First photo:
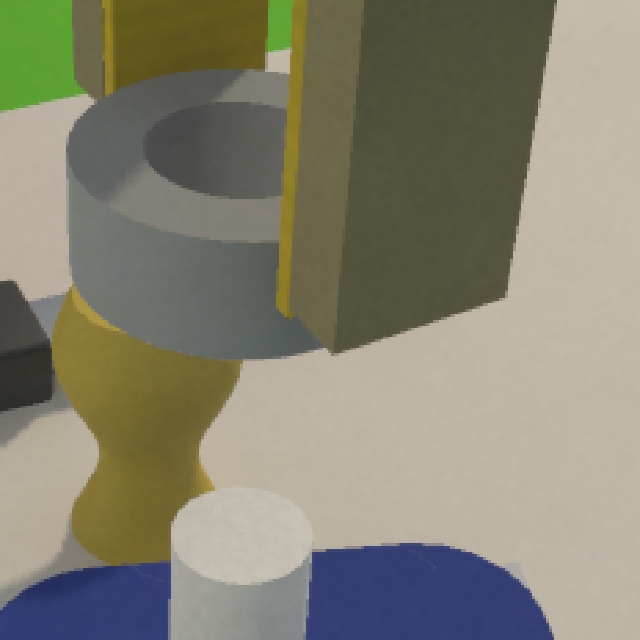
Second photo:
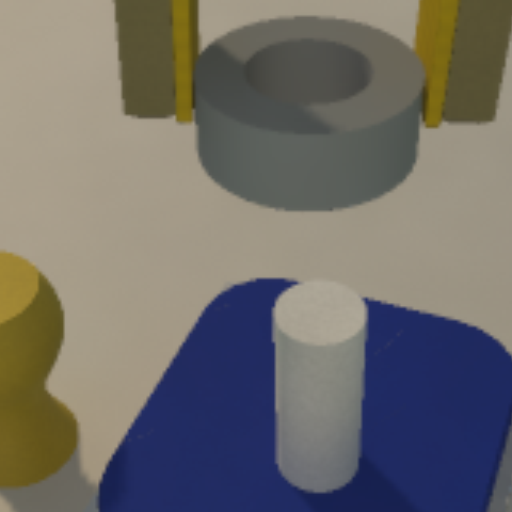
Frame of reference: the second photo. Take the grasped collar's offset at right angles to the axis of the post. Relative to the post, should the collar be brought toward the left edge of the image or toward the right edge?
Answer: It should be brought toward the right edge.

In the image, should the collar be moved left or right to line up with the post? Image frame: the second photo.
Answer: Right

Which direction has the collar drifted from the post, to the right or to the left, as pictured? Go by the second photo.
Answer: It has drifted to the left.
